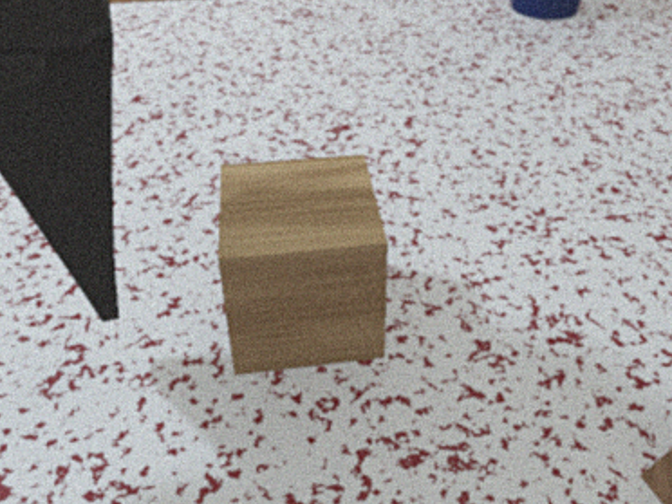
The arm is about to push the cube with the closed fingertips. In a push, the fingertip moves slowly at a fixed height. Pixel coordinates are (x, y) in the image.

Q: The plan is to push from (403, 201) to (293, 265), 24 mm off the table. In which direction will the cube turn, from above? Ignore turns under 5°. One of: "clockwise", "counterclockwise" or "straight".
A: counterclockwise
